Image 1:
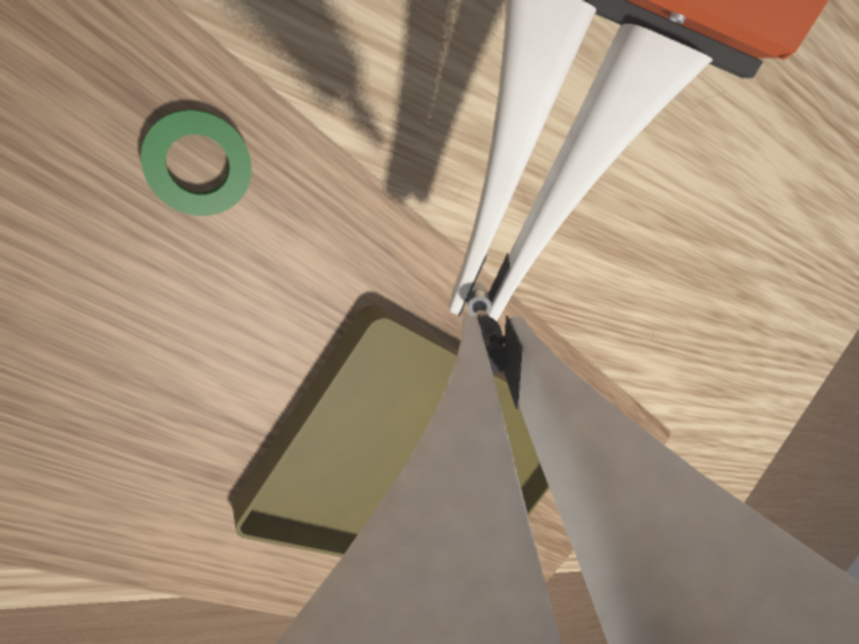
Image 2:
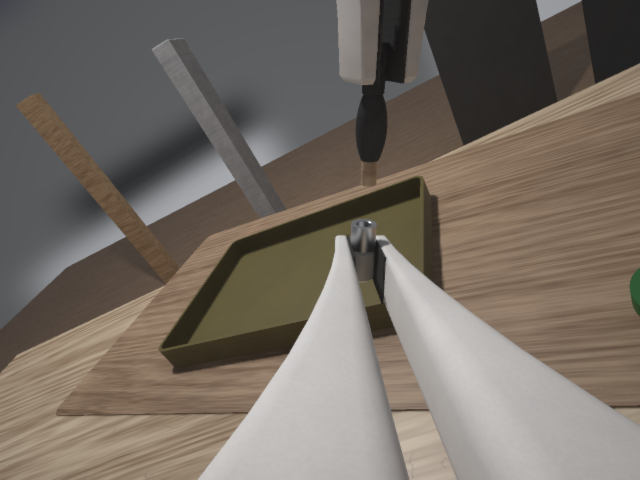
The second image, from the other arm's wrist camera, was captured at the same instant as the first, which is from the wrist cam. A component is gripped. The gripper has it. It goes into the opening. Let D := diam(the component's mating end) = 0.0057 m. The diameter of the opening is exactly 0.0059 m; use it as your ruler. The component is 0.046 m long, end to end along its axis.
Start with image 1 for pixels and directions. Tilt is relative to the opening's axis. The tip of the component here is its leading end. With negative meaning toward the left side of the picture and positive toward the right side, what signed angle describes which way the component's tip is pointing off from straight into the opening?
-2°

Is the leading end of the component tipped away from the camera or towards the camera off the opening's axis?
Away

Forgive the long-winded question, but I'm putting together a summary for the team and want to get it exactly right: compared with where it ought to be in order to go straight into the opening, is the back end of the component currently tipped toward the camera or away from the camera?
Toward

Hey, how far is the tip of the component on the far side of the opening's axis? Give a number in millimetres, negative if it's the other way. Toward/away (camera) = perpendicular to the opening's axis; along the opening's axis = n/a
-1.2

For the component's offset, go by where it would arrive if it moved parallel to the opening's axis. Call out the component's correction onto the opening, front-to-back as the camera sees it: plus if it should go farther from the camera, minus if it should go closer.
+1.2 mm

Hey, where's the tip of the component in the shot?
[481, 317]

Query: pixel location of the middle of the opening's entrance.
[479, 307]

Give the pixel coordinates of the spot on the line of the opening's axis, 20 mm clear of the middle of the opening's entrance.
[482, 323]

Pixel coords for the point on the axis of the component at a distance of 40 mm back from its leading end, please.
[492, 354]

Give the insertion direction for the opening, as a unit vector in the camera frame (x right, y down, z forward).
[0.05, -0.32, 0.95]

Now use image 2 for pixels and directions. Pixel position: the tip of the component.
[368, 184]

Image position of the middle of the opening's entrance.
[364, 223]

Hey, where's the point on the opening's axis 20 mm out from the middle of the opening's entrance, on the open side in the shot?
[367, 172]

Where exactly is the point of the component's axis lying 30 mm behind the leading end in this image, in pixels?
[372, 96]

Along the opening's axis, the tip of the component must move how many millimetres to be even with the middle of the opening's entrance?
16.0 mm

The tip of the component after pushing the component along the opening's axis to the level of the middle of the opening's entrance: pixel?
[365, 224]

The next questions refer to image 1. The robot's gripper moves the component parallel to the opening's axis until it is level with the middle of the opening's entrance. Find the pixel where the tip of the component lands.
[479, 305]
